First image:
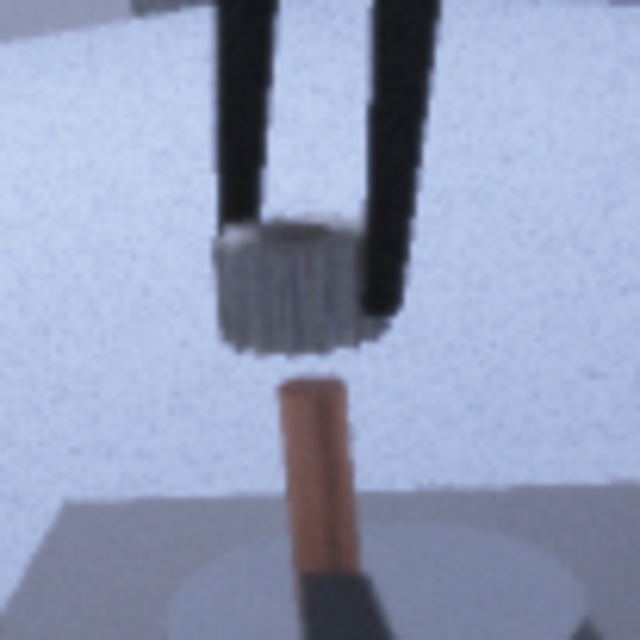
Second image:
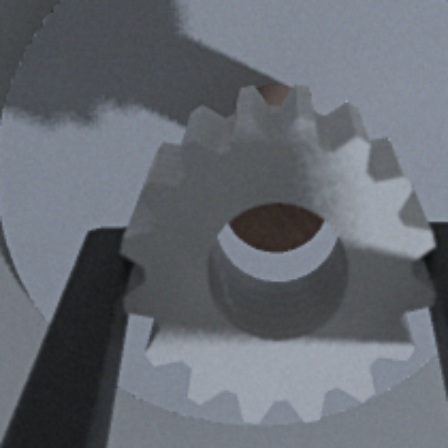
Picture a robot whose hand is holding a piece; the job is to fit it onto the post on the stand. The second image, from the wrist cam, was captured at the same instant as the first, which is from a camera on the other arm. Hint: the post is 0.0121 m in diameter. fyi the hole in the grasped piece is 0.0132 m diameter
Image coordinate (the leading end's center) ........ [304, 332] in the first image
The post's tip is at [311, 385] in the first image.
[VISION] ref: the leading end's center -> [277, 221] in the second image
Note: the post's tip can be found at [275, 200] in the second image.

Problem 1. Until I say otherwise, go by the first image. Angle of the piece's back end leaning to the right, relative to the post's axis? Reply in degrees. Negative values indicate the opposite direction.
0
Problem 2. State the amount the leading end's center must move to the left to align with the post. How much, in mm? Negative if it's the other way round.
-0.4
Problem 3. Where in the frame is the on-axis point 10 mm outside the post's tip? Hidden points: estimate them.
[306, 330]
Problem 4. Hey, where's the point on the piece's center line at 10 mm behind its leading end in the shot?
[299, 276]
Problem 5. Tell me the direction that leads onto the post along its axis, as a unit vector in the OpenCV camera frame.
[0.11, 0.97, 0.23]
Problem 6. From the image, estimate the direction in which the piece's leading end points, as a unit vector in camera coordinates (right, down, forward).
[0.10, 0.97, 0.23]
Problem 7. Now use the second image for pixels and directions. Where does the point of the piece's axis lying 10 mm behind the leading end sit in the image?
[277, 248]
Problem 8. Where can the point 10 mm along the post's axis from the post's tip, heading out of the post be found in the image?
[275, 224]
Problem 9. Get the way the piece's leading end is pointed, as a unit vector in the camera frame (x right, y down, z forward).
[0.01, -0.10, 1.00]
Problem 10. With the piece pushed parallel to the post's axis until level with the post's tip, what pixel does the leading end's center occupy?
[277, 197]
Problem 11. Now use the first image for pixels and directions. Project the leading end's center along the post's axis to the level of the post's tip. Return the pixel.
[309, 386]
